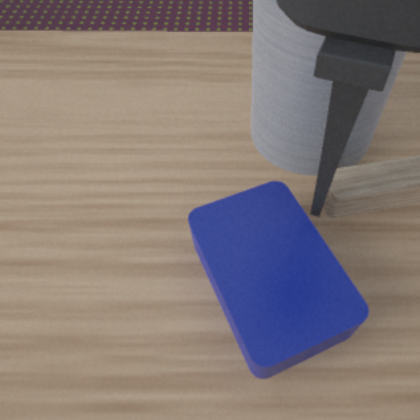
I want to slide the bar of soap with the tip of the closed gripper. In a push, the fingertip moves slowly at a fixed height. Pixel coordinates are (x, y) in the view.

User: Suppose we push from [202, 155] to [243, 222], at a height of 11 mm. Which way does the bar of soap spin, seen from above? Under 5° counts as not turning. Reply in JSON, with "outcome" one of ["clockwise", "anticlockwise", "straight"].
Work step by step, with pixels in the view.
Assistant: In the view, it goes mostly down.
The center of mass is at [269, 272].
The push's line passes through the center of mass.
Pushing down, through the center of mass, slides it with almost no turn.
Answer: {"outcome": "straight"}
